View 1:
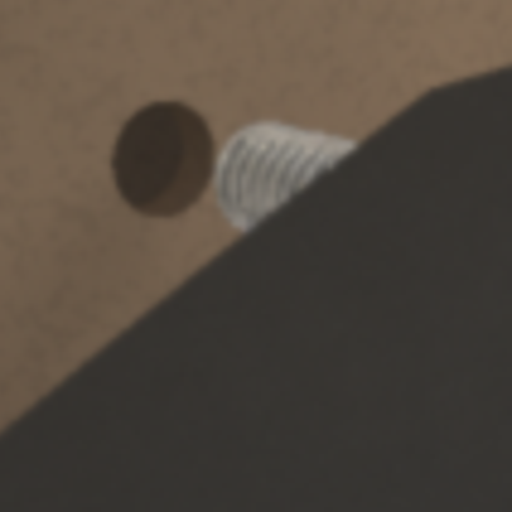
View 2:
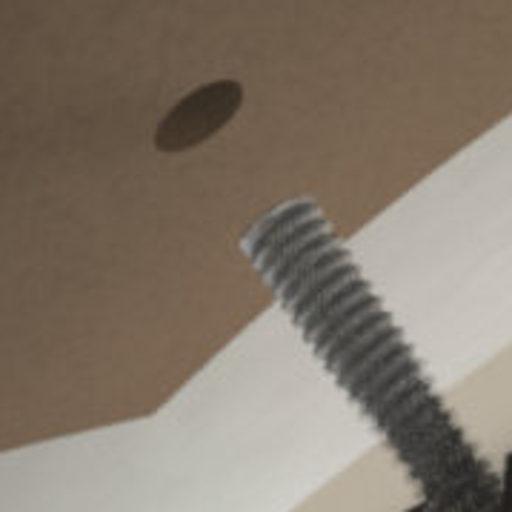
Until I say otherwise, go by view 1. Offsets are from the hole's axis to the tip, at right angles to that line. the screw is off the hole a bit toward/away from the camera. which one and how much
away, 1.1 mm
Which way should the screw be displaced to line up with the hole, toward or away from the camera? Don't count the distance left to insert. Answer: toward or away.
toward
